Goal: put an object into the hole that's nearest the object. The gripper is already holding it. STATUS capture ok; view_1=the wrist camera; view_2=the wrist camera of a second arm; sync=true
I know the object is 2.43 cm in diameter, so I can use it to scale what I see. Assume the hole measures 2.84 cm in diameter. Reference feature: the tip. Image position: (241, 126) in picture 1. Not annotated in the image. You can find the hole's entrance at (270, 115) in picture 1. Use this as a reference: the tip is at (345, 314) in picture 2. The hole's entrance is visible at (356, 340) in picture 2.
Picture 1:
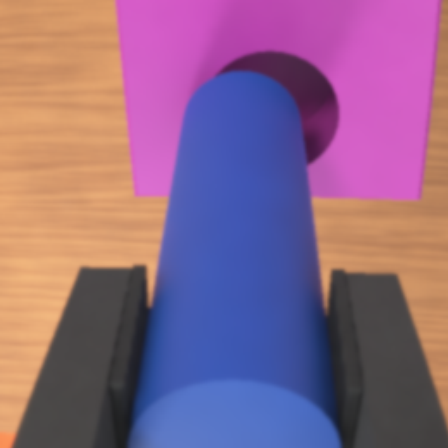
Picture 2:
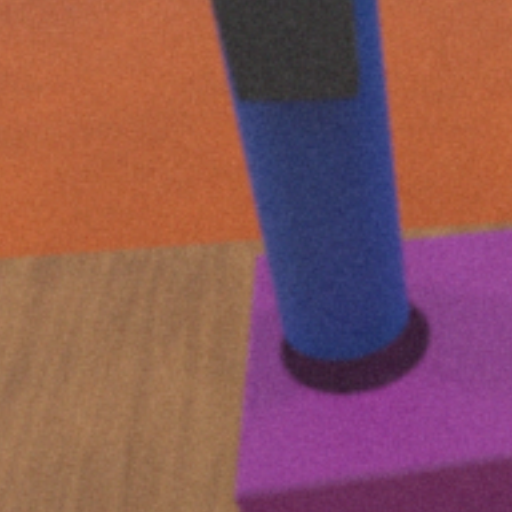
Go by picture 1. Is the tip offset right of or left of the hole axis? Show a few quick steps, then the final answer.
Tip at (241, 126), hole at (270, 115)
Gap along the axis ≈ 1.7 mm
Pushed straight in, it lands at (242, 122)
Its miss has a component of 28.1 px left
Scale that way ≈ 4.85 px/mm
Offset = 28.1 / 4.85 = 5.8 mm
Final answer: left
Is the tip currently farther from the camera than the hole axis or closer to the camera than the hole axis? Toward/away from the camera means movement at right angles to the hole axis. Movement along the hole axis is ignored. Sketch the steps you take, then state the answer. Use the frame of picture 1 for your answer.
Picture 1: tip at (241, 126), hole at (270, 115)
Picture 2: tip at (345, 314), hole at (356, 340)
Let g be the gap along the axis, d the offset away from picture 1's camera, and s the offset to the right in picture 1
s ≈ -5.8 mm
In picture 1 it looks 2.4 mm out along the axis: 0.42 g + 0.91 d + 0.04 s = 2.4
In picture 2 it looks 5.5 mm out along the axis: 0.72 g + 0.12 d - 0.69 s = 5.5
Solving: g = 1.7 mm, d = 2.1 mm
Final answer: farther
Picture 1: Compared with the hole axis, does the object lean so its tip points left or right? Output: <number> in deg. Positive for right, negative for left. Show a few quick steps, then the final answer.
Tip at (241, 126)
50 mm back along its center line: (238, 264)
If it were straight, that would be at (227, 269)
The difference has a component of 11.1 px right
At about 6.59 px/mm, that's 11.1 / 6.59 = 1.7 mm
Its back end leans asin(1.7 / 50) = 2° that way, so its tip points left
Final answer: -2
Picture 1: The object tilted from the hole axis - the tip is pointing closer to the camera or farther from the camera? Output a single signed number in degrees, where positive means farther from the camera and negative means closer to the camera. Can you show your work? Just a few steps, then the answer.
If it were straight, the object would be seen about 26° from end-on
It's seen about 25° from end-on
Its back end leans 26 - 25 = 1° closer to the camera, so its tip points farther from the camera
Final answer: 1
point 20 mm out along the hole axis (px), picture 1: (269, 160)
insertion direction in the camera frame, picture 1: [0.07, -0.63, 0.77]
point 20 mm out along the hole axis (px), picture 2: (342, 262)
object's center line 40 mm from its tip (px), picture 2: (320, 151)
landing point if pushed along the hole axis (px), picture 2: (346, 320)
